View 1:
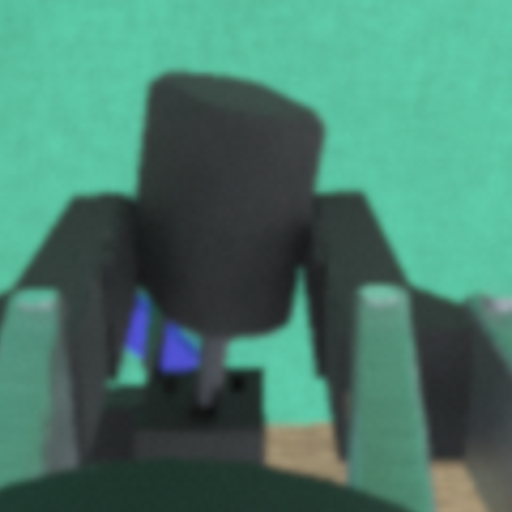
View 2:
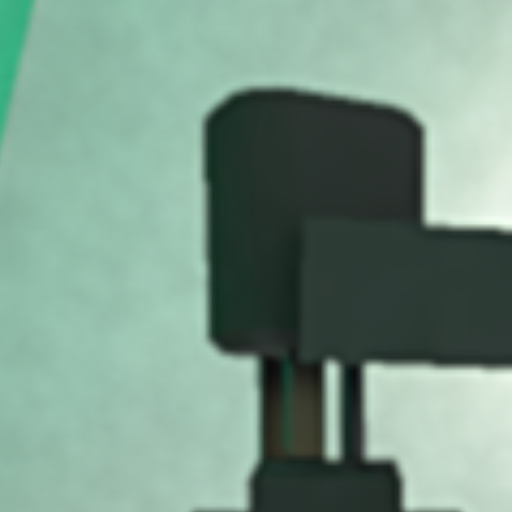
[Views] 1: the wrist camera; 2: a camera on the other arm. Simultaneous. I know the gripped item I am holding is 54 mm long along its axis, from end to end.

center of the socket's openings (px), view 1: [202, 396]
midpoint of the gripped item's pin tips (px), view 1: [192, 386]
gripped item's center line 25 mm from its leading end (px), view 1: [212, 257]
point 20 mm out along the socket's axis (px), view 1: [199, 294]
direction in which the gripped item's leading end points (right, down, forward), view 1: [-0.16, 0.93, 0.34]
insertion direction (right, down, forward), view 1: [0.00, 0.94, 0.35]
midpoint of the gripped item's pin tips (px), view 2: [320, 458]
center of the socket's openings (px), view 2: [326, 467]
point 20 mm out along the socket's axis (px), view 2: [324, 343]
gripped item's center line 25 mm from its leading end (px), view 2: [318, 302]
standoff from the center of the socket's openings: 1.8 mm
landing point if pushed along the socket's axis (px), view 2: [321, 469]
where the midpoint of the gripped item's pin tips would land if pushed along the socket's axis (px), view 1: [193, 394]
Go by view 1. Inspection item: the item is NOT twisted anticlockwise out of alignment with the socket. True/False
False
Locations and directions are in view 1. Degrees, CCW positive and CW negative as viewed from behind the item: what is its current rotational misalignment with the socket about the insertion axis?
25.0°
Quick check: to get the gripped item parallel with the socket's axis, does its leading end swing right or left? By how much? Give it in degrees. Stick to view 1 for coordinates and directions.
9.3 deg right
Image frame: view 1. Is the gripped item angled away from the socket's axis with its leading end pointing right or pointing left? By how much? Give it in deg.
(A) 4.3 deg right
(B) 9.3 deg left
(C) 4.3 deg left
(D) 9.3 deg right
B
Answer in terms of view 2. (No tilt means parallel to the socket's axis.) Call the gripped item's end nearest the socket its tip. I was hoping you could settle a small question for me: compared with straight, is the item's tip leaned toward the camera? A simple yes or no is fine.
Yes
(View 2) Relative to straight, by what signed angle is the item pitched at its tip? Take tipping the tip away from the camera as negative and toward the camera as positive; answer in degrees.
+9.3°
